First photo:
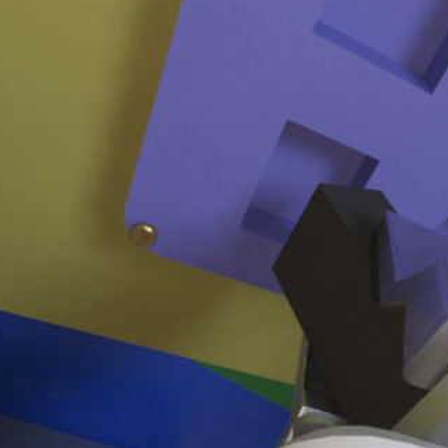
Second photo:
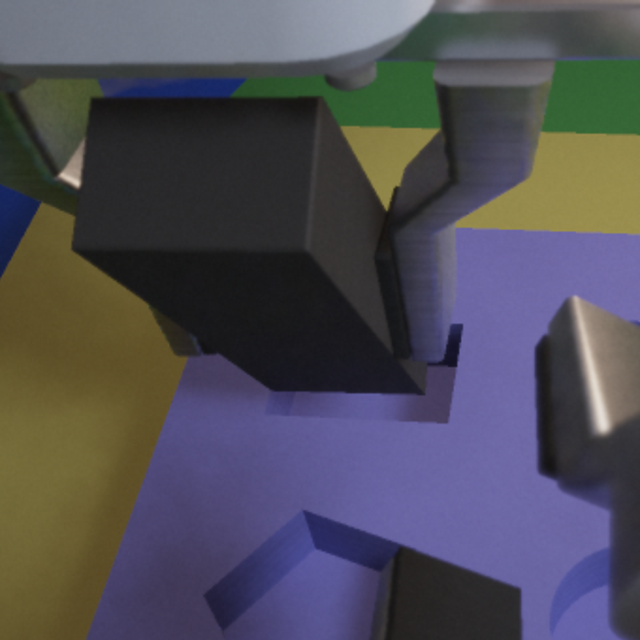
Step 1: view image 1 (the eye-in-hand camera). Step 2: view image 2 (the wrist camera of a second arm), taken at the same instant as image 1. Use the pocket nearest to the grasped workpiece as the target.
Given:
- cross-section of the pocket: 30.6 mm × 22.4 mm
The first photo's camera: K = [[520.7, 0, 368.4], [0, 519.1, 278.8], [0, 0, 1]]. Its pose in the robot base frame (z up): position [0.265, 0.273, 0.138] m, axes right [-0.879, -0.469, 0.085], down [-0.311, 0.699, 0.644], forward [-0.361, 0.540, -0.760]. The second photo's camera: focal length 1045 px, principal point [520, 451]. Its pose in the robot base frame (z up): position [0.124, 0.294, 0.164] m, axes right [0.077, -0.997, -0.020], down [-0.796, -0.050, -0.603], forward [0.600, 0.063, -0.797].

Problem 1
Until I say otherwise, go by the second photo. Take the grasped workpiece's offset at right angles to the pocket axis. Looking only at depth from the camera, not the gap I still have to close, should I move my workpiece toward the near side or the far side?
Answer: Toward the far side.
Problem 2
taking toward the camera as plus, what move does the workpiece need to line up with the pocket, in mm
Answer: -4.1 mm
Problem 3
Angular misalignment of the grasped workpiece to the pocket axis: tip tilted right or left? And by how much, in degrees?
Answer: 11° right
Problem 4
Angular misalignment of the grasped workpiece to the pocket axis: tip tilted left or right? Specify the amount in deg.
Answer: 11° right
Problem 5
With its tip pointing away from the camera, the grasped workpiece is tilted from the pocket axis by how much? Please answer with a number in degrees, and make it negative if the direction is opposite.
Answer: 25
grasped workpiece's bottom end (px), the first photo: [325, 228]
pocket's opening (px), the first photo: [307, 195]
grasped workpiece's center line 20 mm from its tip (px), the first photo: [366, 297]
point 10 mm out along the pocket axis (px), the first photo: [306, 219]
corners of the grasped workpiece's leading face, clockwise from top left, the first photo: [318, 181], [380, 189], [330, 266], [271, 267]
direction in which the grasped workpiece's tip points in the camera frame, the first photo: [-0.46, -0.74, 0.49]
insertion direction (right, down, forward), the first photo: [-0.08, -0.64, 0.76]
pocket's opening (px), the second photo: [367, 367]
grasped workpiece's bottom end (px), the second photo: [352, 342]
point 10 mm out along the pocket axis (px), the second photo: [358, 326]
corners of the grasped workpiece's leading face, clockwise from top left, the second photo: [281, 291], [432, 293], [425, 395], [272, 391]
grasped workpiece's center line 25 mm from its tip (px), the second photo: [305, 291]
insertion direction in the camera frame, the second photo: [0.02, 0.60, 0.80]
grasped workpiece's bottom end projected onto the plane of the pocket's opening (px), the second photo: [362, 387]
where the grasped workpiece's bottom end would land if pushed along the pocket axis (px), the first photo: [324, 202]
